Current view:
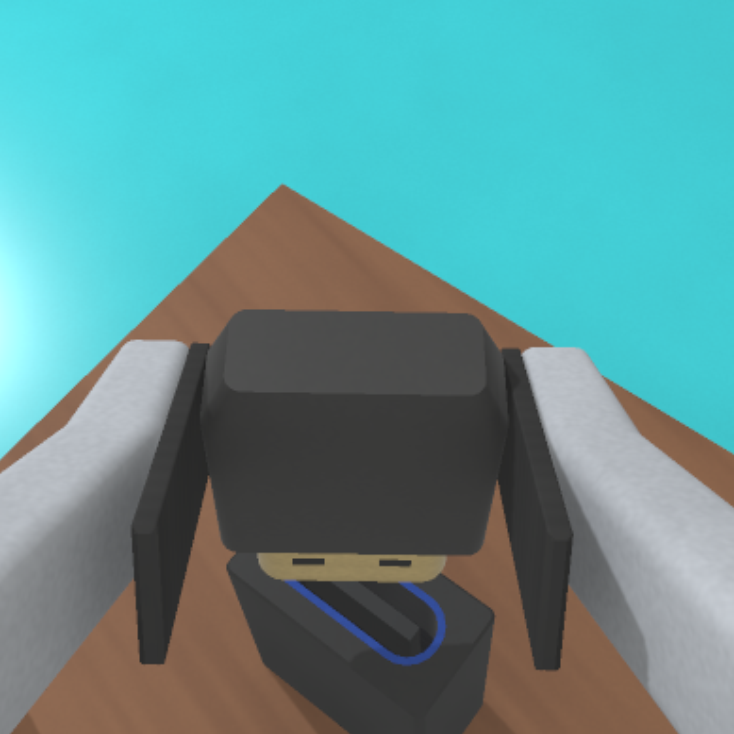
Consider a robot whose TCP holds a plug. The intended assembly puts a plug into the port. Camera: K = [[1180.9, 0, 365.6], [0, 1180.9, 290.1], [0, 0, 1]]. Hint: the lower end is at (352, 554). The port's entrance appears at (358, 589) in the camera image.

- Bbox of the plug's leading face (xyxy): [258, 526, 445, 583]
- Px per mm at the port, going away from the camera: 7.7
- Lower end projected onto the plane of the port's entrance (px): (356, 588)
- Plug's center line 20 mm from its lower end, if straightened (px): (341, 481)

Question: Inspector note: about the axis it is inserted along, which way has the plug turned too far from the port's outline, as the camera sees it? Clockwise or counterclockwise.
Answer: counterclockwise

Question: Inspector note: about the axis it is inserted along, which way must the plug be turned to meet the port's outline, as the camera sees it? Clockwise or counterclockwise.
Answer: clockwise

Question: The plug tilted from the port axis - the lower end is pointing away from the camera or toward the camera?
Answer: Toward

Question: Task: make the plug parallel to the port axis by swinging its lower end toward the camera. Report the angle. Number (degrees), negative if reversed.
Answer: -3.6

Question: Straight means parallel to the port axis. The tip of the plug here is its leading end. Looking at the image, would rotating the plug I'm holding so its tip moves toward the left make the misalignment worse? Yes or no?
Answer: Yes

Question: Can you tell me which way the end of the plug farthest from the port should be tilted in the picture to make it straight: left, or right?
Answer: Left
